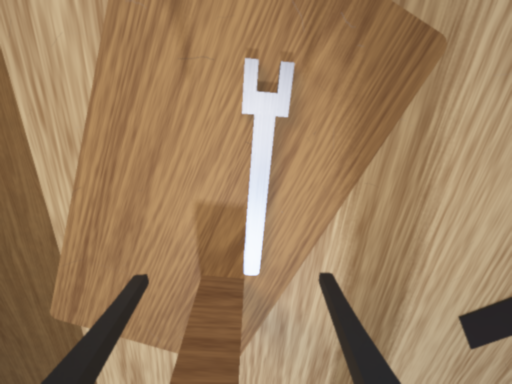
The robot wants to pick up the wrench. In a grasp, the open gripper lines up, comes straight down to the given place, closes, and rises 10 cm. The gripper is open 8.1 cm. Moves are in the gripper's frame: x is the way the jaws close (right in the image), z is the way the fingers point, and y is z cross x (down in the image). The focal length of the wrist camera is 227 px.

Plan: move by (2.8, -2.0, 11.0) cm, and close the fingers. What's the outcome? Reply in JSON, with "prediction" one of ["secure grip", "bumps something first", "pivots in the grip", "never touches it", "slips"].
{"prediction": "secure grip"}

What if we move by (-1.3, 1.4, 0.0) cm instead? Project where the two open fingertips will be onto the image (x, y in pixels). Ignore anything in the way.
(127, 300) and (290, 298)

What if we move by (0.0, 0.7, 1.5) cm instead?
(161, 268) and (309, 266)

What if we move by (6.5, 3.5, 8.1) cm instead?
(272, 242) and (365, 241)
